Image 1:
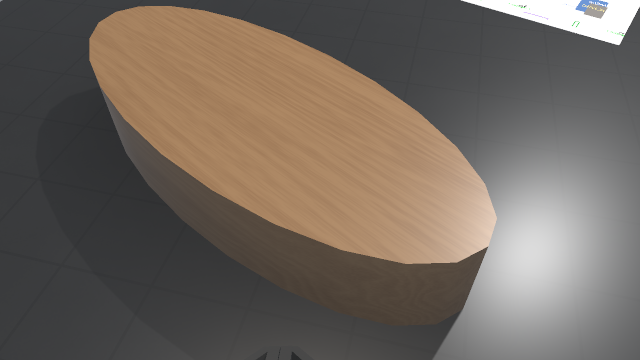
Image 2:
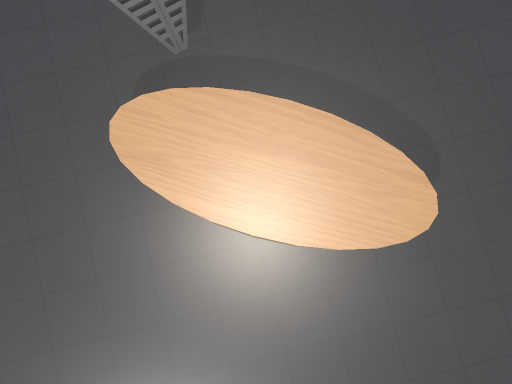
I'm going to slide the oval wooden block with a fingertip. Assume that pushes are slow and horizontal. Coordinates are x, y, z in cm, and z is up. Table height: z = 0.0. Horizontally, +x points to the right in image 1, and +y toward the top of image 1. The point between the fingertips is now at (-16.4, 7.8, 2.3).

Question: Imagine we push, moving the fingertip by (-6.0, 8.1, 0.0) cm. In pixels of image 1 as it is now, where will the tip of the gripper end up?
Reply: (139, 154)

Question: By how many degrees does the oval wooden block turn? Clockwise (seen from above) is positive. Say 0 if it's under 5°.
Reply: 0
